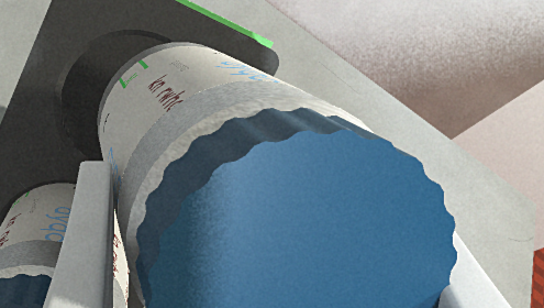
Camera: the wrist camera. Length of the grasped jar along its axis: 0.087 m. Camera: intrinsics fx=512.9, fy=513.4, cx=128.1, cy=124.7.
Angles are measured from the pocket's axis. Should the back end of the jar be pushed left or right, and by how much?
Left, 9°
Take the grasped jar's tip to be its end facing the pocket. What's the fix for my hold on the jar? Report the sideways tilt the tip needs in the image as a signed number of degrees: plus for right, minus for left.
9°
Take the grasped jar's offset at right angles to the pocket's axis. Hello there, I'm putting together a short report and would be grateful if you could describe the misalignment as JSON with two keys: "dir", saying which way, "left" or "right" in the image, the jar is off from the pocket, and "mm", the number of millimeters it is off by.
{"dir": "right", "mm": 14}
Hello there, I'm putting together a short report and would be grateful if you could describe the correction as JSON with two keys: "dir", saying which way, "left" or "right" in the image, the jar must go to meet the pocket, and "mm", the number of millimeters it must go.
{"dir": "left", "mm": 14}
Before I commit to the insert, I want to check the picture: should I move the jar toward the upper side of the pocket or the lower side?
Move it toward the lower side in the picture.
